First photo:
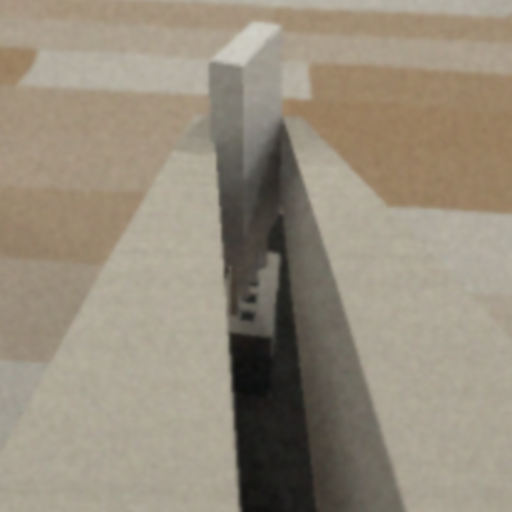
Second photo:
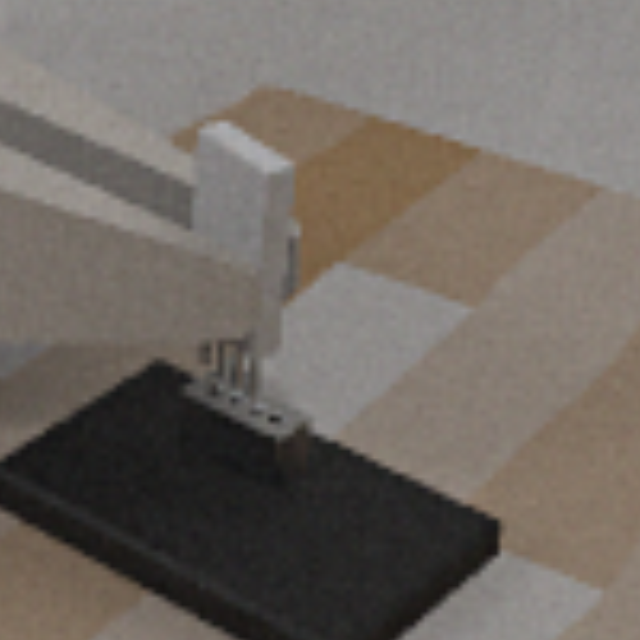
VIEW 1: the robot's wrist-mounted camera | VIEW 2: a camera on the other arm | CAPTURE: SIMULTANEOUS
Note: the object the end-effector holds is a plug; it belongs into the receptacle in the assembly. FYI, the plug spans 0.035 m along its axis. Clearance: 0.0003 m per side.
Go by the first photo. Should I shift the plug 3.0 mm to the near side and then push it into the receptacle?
Not yet. That move goes the wrong way. Tilt the plug's rear end 3° right, pivoting on its bottom. Twist it 16° counterclockwise, as seen from its rear end. Shift the plug 3.0 mm to the far side. Then push it straight in.
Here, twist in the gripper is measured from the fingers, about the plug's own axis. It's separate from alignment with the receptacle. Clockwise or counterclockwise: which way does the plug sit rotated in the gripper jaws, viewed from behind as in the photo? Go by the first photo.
Clockwise
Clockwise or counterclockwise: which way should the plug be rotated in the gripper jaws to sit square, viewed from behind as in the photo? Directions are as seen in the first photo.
Counterclockwise
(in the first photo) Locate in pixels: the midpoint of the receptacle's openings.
[250, 289]
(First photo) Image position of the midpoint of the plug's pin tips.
[249, 288]
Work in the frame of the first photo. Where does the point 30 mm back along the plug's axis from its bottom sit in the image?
[247, 78]
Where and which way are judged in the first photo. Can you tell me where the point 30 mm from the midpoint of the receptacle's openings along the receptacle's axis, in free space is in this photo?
[259, 86]
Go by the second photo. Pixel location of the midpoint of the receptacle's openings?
[245, 403]
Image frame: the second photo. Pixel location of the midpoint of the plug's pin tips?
[228, 381]
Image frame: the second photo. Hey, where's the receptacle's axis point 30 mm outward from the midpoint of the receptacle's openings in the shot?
[254, 209]
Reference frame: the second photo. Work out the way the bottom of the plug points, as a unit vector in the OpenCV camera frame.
[-0.04, 0.83, 0.55]
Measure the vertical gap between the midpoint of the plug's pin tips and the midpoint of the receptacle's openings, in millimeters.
2.3 mm
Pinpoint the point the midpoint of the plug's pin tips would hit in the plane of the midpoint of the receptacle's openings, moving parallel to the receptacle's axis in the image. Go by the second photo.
[227, 395]
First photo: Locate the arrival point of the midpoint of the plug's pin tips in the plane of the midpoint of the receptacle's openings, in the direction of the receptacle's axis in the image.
[248, 303]
